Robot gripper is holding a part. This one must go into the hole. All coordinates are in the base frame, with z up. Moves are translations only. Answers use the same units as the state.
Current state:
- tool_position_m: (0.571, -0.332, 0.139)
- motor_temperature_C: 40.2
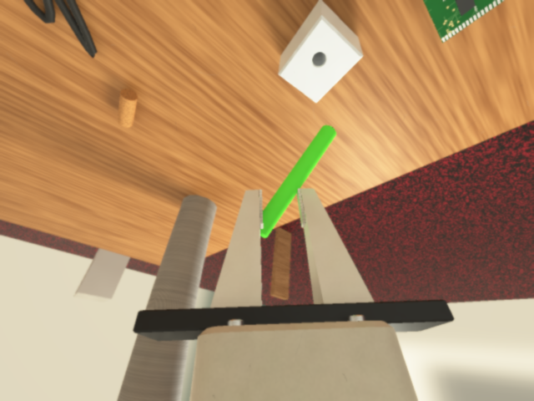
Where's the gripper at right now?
(0.571, -0.332, 0.139)
